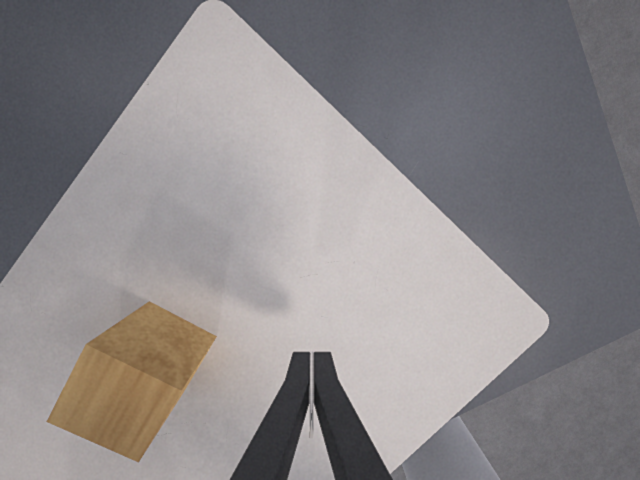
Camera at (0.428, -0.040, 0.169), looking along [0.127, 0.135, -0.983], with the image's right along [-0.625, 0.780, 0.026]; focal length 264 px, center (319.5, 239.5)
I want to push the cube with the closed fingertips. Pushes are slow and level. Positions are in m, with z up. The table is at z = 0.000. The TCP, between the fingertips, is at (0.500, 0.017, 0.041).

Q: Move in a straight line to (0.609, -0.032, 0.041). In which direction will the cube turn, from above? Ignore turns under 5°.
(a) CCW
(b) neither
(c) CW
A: c

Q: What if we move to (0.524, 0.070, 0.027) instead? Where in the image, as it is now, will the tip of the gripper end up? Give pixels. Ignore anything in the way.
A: (354, 422)

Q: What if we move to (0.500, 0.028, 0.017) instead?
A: (325, 347)

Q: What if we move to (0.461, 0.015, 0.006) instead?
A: (346, 284)

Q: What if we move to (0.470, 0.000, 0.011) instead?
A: (320, 283)

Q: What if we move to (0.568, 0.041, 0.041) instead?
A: (271, 468)
